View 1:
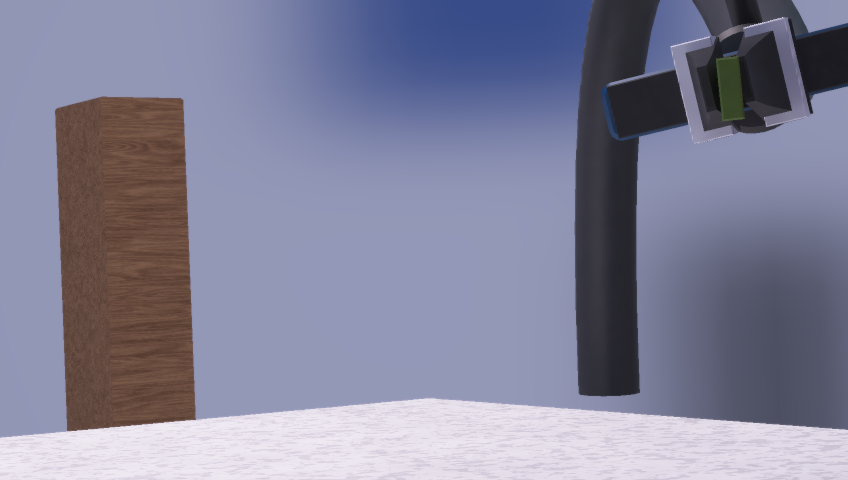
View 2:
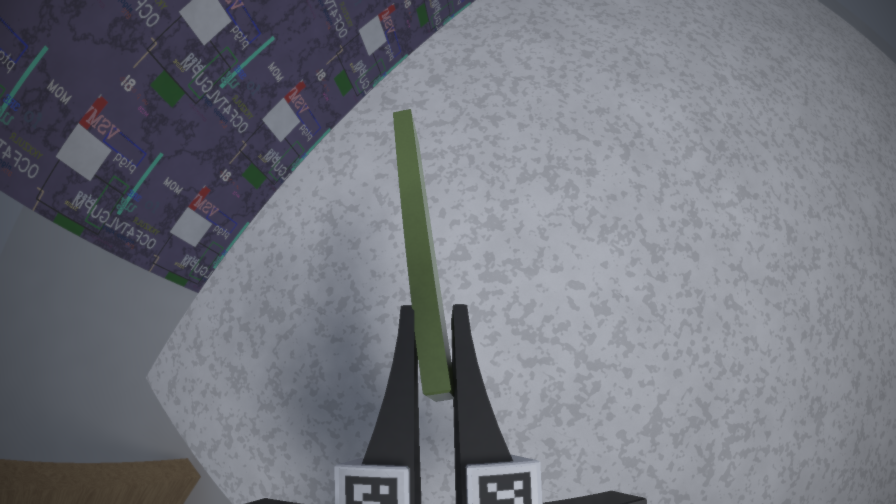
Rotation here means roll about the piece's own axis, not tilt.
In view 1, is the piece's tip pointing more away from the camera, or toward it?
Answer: toward
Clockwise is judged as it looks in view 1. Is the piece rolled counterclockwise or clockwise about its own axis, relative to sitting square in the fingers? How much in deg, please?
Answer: clockwise, 7.5°
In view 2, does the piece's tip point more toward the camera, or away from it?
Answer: away
